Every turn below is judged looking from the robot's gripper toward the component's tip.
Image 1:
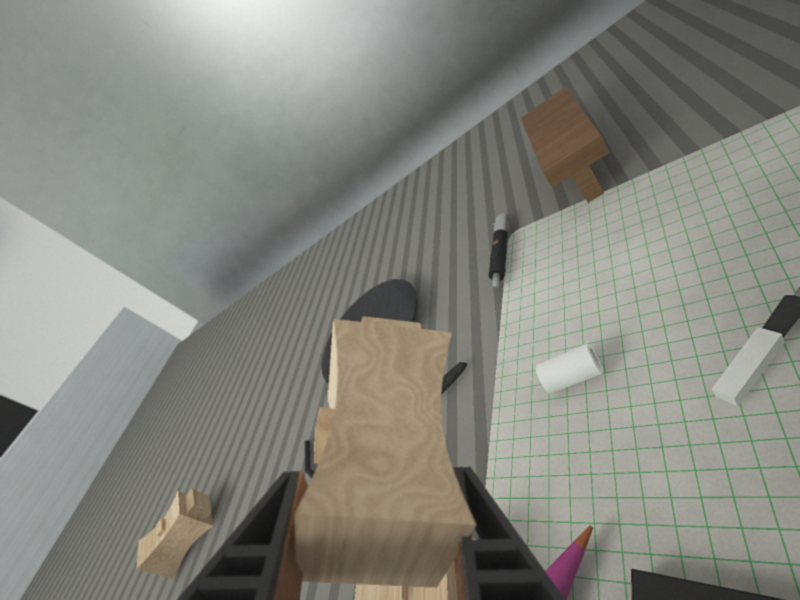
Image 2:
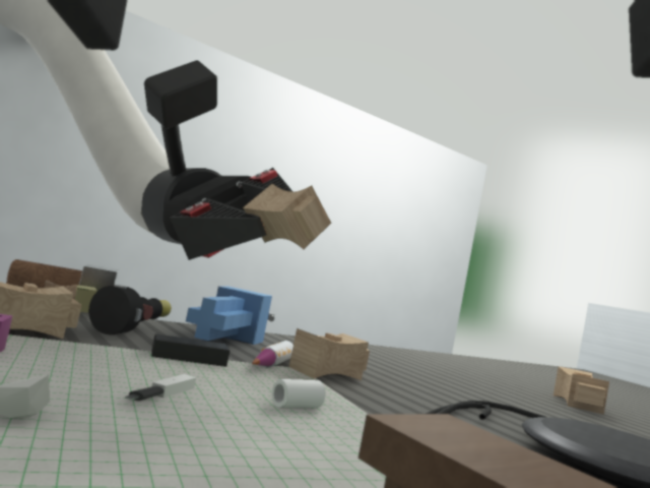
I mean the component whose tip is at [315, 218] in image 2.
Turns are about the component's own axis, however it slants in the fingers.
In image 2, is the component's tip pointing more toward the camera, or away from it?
Toward

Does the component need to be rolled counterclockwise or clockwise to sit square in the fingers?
Counterclockwise

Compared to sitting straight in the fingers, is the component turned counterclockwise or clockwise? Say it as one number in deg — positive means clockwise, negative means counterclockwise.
+11
